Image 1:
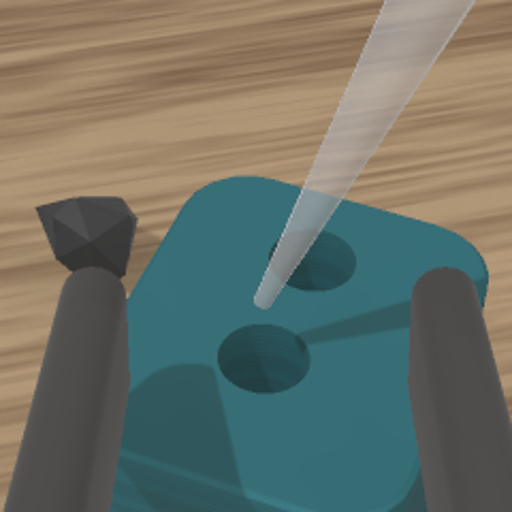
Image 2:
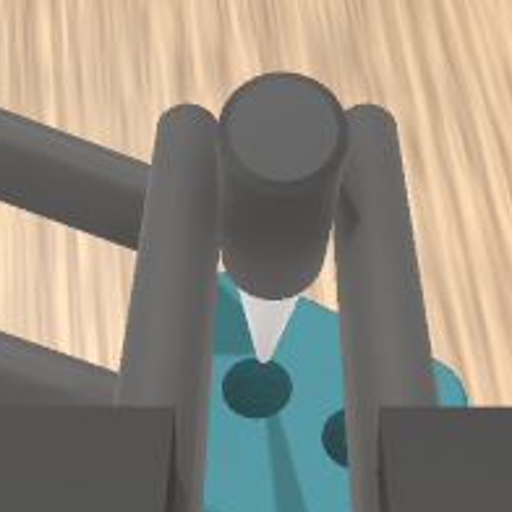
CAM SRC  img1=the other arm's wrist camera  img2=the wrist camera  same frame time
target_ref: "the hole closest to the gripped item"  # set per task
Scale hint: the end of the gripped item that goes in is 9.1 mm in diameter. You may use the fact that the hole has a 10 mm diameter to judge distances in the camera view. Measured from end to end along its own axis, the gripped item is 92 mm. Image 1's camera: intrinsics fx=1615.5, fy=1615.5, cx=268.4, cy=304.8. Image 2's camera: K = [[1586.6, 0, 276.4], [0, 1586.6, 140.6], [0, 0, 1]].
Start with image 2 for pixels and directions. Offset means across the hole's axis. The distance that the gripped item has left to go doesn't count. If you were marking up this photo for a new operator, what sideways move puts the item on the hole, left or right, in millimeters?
Left, 1 mm
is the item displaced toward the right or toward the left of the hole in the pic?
toward the right
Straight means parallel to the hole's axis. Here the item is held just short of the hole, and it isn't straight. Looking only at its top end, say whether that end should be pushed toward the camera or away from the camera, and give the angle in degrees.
Away from the camera, 21°
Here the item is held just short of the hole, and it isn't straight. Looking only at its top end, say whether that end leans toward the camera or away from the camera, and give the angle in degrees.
Toward the camera, 21°
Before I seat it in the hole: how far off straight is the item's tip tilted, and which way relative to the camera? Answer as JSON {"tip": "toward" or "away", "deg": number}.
{"tip": "away", "deg": 21}
